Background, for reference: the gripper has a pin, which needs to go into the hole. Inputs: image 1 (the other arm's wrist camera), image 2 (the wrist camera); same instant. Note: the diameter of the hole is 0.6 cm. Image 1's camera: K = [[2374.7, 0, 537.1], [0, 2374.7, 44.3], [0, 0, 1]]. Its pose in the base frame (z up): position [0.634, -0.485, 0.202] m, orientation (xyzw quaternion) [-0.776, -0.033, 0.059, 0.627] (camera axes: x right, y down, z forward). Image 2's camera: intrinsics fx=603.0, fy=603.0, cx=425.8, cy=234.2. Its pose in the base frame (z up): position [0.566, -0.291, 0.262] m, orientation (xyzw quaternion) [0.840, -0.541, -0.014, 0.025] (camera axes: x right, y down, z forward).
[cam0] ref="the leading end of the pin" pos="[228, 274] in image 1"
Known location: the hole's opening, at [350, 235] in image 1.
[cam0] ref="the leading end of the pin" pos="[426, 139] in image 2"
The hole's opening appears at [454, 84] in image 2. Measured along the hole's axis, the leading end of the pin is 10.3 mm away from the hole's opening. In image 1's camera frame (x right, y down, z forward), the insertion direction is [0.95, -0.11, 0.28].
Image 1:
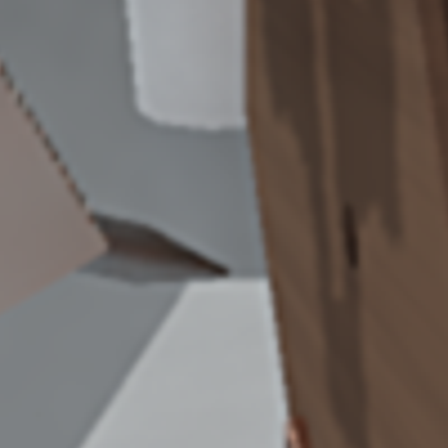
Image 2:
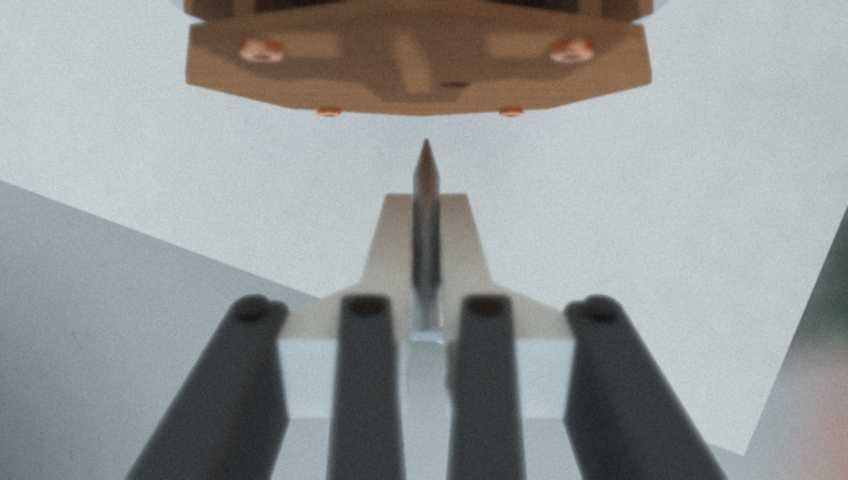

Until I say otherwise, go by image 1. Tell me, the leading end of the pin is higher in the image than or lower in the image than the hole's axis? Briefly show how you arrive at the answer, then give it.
Tip at [228, 274], hole at [350, 235]
Gap along the axis ≈ 10.3 mm
Pushed straight in, it lands at [339, 258]
Its miss has a component of 21.6 px toward the bottom of the picture
Scale that way ≈ 11.18 px/mm
Offset = 21.6 / 11.18 = 1.9 mm
Answer: Lower

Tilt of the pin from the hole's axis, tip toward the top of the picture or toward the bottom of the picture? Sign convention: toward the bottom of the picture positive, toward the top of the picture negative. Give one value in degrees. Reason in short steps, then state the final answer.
Tip at [228, 274]
10 mm back along its center line: [120, 249]
If it were straight, that would be at [116, 289]
The difference has a component of 38.6 px toward the top of the picture
At about 11.33 px/mm, that's 38.6 / 11.33 = 3.4 mm
Its tail end leans asin(3.4 / 10) = 20° that way, so its tip points toward the bottom of the picture
Answer: 20

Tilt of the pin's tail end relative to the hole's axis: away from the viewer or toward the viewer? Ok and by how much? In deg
Toward, 6 deg

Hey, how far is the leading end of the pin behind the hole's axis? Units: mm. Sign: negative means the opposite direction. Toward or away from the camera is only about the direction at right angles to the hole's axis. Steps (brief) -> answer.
Image 1: tip at [228, 274], hole at [350, 235]
Image 2: tip at [426, 139], hole at [454, 84]
Let g be the gap along the axis, d the offset away from image 1's camera, and s the offset downward in image 1
s ≈ 1.9 mm
In image 1 it looks 11.3 mm out along the axis: 0.98 g + 0.19 d = 11.3
In image 2 it looks -5.7 mm across the axis (right is positive): -0.97 d + 0.24 s = -5.7
Solving: g = 10.3 mm, d = 6.3 mm
Answer: 6.3
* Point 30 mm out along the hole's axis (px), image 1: [5, 281]
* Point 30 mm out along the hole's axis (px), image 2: [454, 237]
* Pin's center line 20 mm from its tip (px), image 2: [426, 233]
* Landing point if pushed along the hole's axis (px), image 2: [426, 88]

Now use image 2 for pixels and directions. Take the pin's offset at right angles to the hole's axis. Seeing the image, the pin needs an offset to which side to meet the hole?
The right

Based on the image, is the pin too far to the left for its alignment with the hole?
Yes

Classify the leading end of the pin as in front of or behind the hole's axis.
Behind

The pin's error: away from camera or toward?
Away from the camera.
